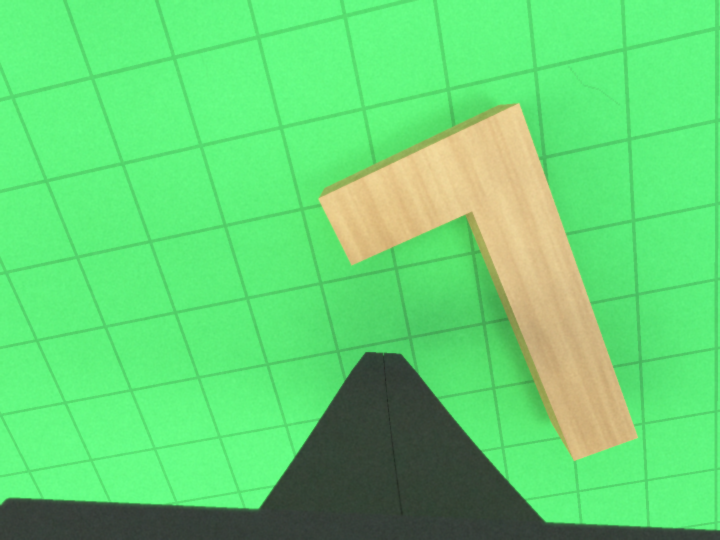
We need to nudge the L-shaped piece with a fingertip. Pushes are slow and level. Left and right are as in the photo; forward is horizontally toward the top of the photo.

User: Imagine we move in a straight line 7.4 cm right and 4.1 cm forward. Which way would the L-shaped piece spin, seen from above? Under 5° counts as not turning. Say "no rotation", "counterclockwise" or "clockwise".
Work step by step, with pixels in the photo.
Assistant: The push goes from [382, 358] to [645, 229].
In the photo, it goes mostly right.
The center of mass is at [503, 268]. Projected to the push's height, it's at [507, 272].
The push's line passes below the center of mass.
Pushing right, below the center of mass, turns it counterclockwise.
Answer: counterclockwise

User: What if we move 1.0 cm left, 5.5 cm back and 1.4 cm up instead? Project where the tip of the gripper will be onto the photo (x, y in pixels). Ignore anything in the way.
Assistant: [349, 533]
